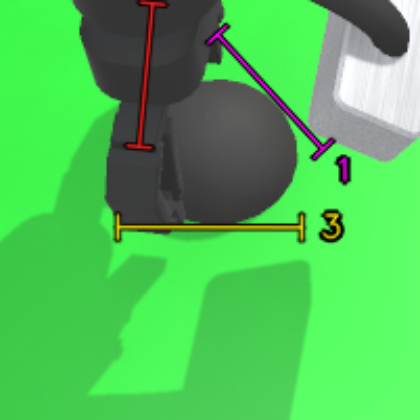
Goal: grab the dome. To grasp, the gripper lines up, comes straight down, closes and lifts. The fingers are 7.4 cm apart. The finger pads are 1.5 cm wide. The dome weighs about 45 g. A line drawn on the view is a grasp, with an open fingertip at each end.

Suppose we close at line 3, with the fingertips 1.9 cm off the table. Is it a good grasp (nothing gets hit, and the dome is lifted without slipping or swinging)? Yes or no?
No
